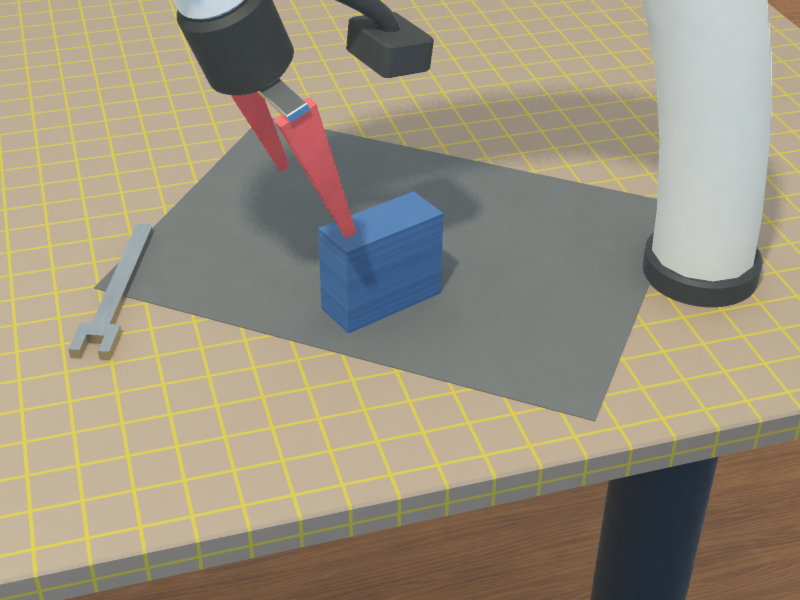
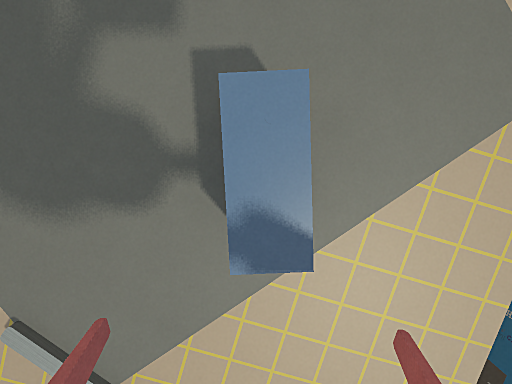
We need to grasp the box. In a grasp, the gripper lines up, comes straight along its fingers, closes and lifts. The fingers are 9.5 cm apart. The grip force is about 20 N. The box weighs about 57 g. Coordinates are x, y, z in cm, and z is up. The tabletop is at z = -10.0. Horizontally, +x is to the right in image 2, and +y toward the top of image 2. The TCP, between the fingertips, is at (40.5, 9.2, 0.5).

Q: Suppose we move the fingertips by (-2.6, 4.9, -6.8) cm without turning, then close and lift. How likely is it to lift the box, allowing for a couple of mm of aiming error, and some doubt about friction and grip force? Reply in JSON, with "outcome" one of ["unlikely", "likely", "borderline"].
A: {"outcome": "unlikely"}

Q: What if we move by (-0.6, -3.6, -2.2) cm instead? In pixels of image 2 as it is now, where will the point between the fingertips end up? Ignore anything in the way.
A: (239, 379)

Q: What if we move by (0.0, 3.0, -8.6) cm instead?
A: (254, 202)

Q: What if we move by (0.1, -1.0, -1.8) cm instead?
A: (254, 329)

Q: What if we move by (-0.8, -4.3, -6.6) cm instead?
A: (240, 332)
